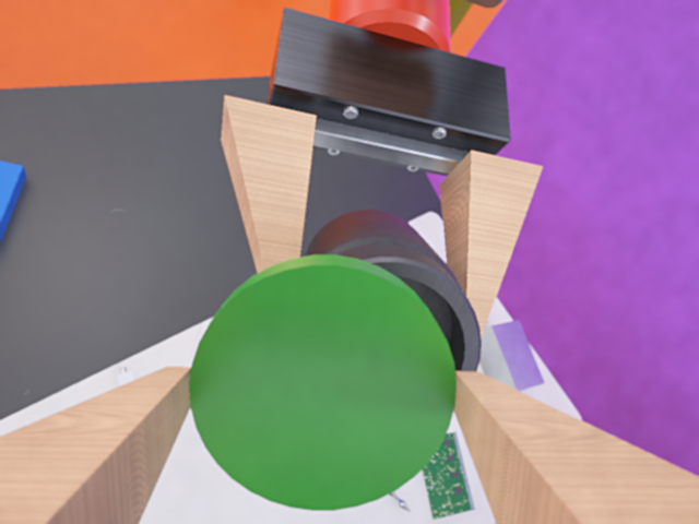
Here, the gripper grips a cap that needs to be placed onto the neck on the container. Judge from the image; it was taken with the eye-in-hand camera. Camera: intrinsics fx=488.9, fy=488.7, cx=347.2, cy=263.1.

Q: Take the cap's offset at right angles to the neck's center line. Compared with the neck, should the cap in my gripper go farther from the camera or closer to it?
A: It should go farther from the camera.

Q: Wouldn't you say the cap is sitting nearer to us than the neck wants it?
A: Yes

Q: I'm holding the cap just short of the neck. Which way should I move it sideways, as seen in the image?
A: Right.

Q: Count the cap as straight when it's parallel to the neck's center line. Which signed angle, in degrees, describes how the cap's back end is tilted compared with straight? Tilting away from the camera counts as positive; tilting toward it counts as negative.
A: -2°
